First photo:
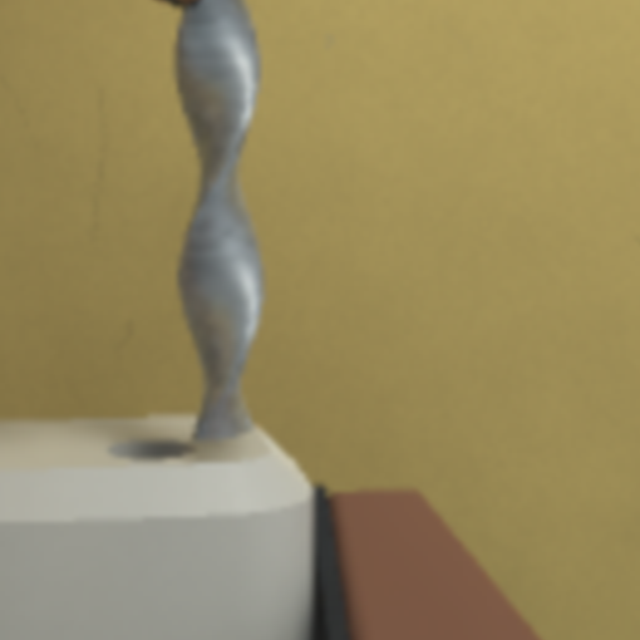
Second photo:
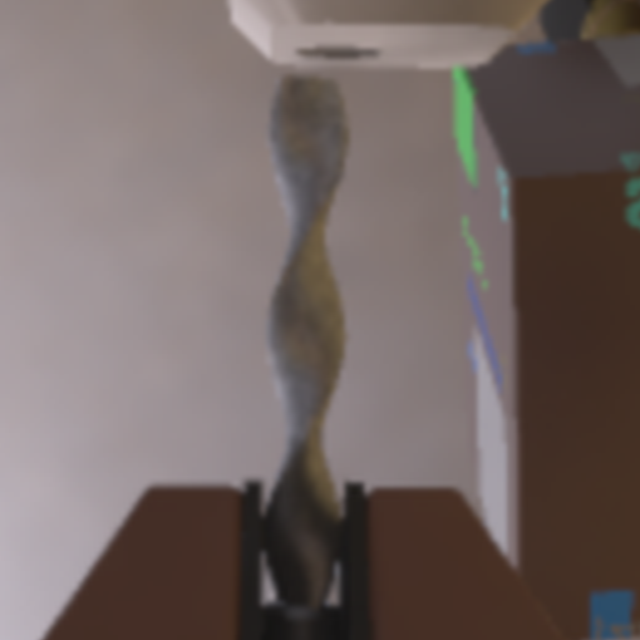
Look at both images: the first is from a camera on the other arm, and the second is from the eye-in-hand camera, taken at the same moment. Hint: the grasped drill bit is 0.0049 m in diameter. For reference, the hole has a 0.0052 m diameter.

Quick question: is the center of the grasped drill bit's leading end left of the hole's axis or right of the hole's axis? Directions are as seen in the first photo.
Right
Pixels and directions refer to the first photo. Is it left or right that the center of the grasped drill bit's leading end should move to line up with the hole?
Left
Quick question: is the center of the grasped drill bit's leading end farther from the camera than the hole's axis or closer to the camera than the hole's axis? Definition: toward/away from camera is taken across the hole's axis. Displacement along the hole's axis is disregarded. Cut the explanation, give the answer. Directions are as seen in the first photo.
Closer
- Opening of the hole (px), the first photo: (151, 449)
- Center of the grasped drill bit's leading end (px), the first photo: (222, 434)
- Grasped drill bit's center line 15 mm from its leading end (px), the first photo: (219, 174)
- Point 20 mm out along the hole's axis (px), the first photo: (145, 106)
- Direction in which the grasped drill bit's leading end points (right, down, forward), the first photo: [0.02, 1.00, 0.02]
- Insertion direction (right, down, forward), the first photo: [0.02, 1.00, 0.02]
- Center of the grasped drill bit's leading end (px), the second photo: (309, 78)
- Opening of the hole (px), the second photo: (338, 52)
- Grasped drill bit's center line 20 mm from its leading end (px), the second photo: (304, 405)
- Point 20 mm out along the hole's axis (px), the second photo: (334, 390)
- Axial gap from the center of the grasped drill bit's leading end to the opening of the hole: 1 mm
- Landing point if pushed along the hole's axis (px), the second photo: (309, 60)
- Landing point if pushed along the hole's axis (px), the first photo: (222, 453)
